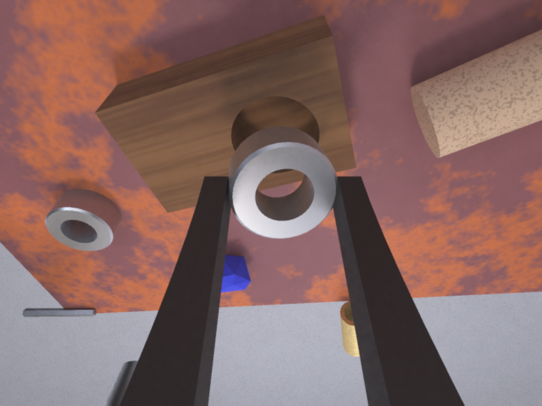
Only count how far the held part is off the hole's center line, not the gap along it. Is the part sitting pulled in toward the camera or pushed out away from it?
Pushed out away from the camera, 1.6 mm.
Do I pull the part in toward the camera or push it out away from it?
Pull it in toward the camera, 1.6 mm.
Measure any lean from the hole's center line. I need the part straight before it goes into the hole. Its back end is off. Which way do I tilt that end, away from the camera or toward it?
Away from the camera.
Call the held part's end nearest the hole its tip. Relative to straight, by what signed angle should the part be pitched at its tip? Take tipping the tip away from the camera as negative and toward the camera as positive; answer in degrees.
+12°
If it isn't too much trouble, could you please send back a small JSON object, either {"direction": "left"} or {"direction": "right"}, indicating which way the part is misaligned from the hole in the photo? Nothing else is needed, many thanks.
{"direction": "right"}
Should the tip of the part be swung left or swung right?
It should be swung right.
